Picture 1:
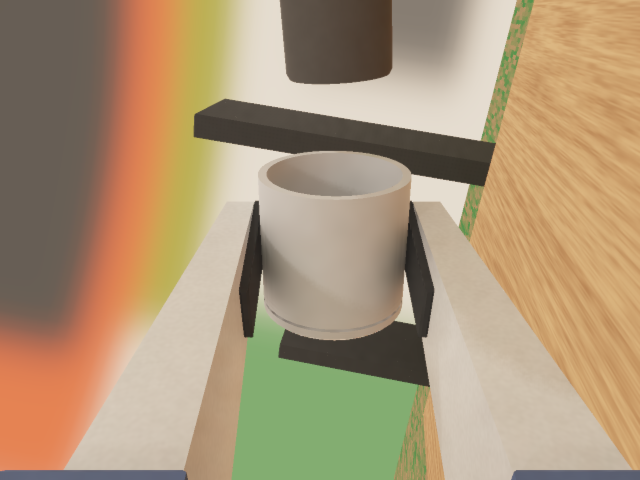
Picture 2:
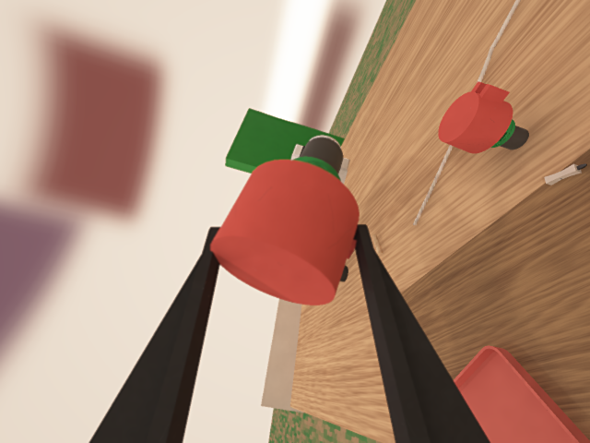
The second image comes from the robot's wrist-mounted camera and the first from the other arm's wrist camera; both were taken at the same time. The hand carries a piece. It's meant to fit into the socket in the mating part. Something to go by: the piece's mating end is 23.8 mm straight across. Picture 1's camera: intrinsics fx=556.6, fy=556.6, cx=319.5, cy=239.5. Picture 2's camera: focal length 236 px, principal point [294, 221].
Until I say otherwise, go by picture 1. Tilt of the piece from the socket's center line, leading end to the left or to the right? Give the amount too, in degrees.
4° right

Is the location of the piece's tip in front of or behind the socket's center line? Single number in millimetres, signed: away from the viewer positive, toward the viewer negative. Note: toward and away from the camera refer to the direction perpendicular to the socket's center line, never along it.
30.2

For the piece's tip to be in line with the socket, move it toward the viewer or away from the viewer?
Toward
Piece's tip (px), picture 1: [339, 75]
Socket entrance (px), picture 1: [334, 172]
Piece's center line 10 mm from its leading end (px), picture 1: [337, 28]
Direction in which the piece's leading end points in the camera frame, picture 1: [0.07, 0.91, 0.42]
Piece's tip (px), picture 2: [323, 154]
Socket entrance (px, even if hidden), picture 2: [316, 174]
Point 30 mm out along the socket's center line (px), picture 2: [306, 205]
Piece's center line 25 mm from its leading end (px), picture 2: [311, 182]
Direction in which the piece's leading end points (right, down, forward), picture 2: [0.33, -0.76, 0.55]
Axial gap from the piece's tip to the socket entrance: 12.8 mm
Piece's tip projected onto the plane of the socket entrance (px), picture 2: [328, 141]
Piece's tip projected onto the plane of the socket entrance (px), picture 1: [338, 131]

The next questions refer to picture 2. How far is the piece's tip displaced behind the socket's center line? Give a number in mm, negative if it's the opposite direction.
-30.2

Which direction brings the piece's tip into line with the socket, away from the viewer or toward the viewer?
Away

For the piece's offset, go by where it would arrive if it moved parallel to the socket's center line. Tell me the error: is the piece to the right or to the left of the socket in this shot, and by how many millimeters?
To the right, 0.7 millimeters

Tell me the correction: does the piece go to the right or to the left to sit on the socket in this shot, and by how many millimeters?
To the left, 0.7 millimeters
